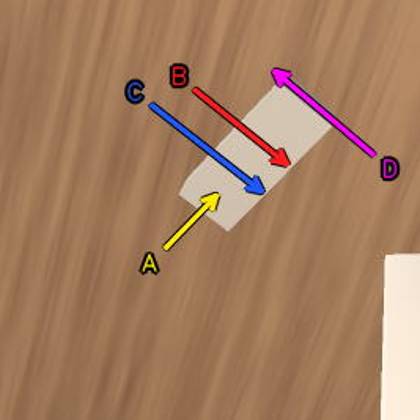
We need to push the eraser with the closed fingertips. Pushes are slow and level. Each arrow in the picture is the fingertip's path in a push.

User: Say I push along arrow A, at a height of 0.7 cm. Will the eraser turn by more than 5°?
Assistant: No
